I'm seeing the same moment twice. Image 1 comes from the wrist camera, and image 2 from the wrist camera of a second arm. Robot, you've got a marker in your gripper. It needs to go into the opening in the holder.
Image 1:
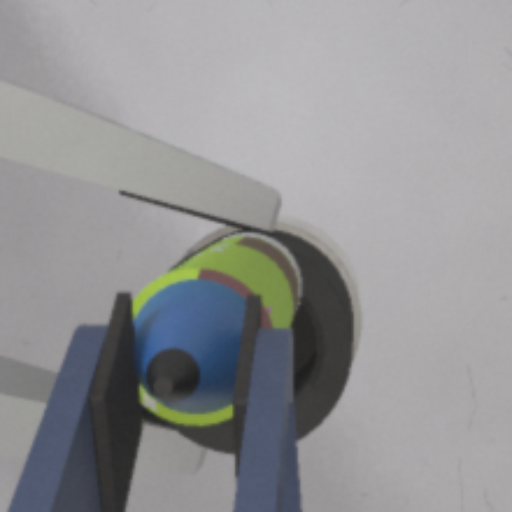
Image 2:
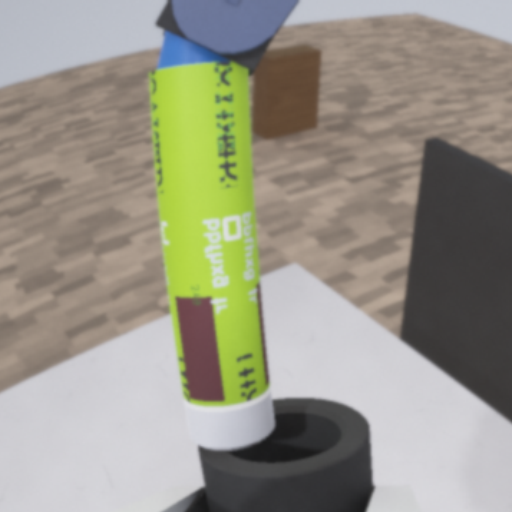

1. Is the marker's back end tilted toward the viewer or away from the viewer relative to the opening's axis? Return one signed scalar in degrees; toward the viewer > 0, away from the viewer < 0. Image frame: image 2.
0
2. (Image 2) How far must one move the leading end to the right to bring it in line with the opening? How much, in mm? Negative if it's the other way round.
10.2
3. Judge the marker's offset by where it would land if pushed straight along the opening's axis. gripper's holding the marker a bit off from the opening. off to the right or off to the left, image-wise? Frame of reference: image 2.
to the left
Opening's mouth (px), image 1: (244, 347)
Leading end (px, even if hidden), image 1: (248, 286)
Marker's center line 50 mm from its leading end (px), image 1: (216, 324)
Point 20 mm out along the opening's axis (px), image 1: (233, 366)
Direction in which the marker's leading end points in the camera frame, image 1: [-0.01, -0.02, 1.00]
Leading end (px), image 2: (232, 432)
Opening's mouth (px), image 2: (283, 431)
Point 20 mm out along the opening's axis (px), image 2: (273, 337)
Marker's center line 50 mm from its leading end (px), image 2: (204, 180)
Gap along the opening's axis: 1.1 mm
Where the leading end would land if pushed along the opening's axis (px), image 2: (233, 437)
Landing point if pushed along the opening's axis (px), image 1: (249, 285)
